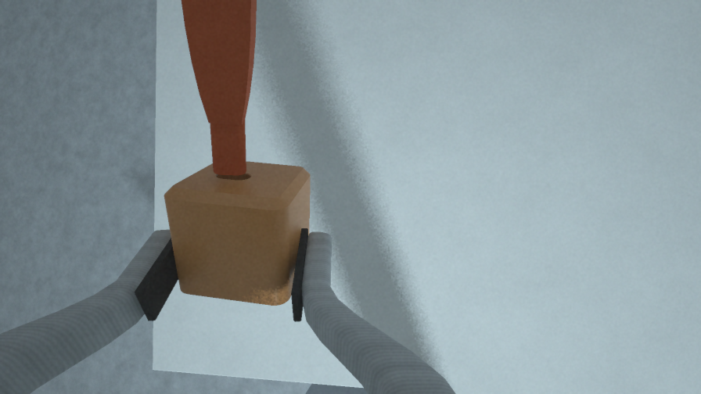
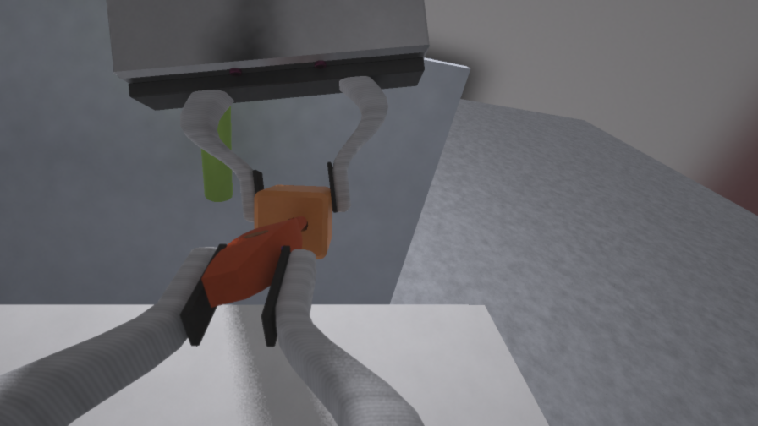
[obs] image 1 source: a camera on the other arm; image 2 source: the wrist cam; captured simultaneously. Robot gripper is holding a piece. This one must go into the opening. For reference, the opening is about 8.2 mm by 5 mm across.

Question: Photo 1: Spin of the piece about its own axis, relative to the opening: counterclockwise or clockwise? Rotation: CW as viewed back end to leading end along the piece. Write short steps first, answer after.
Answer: Across its leading end, its midline runs from (213, 171) to (246, 172)
Matched to the opening, that would run from (215, 170) to (245, 174)
So it's rolled about 16° counterclockwise
Answer: Counterclockwise

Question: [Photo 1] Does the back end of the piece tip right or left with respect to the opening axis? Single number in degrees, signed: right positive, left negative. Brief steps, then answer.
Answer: Leading end at (230, 172)
30 mm back along its center line: (223, 33)
If it were straight, that would be at (218, 33)
The difference has a component of 5.1 px right
At about 5.26 px/mm, that's 5.1 / 5.26 = 1.0 mm
Its back end leans asin(1.0 / 30) = 2° that way, so its leading end points left
Answer: 2

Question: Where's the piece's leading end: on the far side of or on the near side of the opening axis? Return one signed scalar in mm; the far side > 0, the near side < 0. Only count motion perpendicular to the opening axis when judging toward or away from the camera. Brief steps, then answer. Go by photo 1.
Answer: Photo 1: leading end at (230, 172), opening at (233, 175)
Photo 2: leading end at (297, 222), opening at (297, 224)
Let g be the gap along the axis, d the offset away from photo 1's camera, and s the offset to the right in photo 1
s ≈ -0.8 mm
In photo 1 it looks 0.9 mm out along the axis: 0.94 g + 0.33 d = 0.9
In photo 2 it looks -0.5 mm across the axis (right is positive): 0.91 d - 0.42 s = -0.5
Solving: g = 1.3 mm, d = -0.9 mm
Answer: -0.9

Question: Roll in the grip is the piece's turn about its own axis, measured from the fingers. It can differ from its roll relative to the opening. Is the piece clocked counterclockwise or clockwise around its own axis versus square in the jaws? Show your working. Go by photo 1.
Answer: Across its leading end, its midline runs from (213, 171) to (246, 172)
Square in the fingers, that would run from (215, 170) to (245, 174)
So it's rolled about 16° counterclockwise
Answer: Counterclockwise

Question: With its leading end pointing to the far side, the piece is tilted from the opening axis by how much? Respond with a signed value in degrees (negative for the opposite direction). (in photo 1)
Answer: 1

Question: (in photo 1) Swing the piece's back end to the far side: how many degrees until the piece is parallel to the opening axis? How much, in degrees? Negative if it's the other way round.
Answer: 1
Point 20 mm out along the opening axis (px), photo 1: (226, 90)
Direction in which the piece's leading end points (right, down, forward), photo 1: [-0.10, 0.92, 0.39]
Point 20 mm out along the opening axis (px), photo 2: (286, 237)
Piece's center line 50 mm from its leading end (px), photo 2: (252, 262)
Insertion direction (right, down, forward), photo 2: [-0.05, -0.16, 0.99]
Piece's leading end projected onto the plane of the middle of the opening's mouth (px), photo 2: (297, 222)
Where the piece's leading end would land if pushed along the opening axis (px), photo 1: (230, 177)

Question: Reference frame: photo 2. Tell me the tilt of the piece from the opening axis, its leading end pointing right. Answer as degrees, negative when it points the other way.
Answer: 2

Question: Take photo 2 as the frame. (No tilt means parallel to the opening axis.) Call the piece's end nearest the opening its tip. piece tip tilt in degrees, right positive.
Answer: 2

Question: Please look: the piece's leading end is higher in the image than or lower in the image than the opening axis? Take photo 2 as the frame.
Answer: Higher

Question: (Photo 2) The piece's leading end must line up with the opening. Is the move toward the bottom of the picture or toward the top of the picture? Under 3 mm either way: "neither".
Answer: neither
